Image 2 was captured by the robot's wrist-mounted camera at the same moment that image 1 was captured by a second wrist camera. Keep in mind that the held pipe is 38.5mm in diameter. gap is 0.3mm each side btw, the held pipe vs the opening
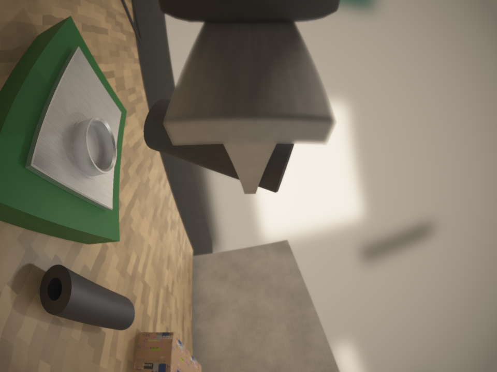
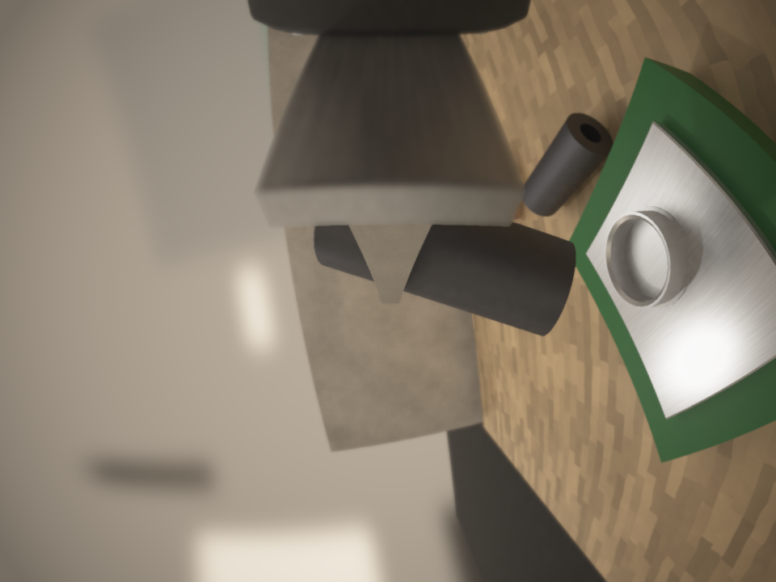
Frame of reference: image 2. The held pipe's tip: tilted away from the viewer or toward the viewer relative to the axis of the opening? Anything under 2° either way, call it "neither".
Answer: Toward

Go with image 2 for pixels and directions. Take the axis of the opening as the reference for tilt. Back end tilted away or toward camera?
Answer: away

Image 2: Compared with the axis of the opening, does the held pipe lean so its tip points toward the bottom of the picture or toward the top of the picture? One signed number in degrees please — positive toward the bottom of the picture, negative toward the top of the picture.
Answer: 28

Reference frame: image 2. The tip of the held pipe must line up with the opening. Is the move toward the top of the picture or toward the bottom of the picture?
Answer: Up

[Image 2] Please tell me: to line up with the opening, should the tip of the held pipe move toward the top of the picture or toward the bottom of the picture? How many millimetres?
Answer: Up, 5 mm
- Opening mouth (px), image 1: (102, 144)
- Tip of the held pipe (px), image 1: (161, 124)
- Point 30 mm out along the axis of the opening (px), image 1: (136, 135)
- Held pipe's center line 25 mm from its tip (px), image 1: (189, 132)
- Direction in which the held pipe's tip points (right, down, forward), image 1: [-0.93, -0.33, 0.13]
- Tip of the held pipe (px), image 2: (555, 288)
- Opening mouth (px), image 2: (634, 261)
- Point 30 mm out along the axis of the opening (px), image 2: (587, 270)
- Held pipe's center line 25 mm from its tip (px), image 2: (496, 269)
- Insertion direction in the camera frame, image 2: [0.98, -0.17, 0.08]
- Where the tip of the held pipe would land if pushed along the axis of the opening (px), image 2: (639, 270)
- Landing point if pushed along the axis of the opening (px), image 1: (104, 138)
